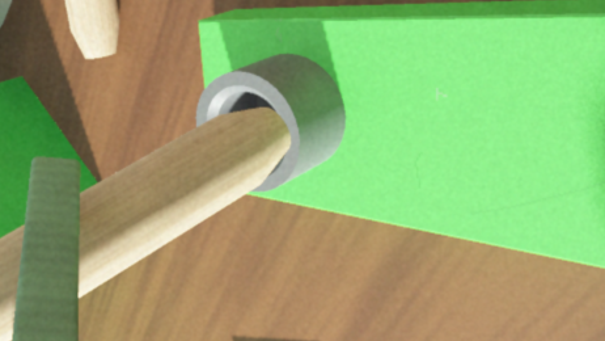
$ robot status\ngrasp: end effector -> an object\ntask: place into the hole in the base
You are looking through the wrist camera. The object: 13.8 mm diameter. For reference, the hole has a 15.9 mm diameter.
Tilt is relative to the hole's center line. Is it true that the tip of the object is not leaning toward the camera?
No

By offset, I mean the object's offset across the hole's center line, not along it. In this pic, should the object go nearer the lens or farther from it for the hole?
Farther

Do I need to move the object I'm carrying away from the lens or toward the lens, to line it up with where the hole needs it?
I need to move it away from the lens.

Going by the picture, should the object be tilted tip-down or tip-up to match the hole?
tip-down

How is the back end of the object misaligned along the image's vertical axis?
Tilted down
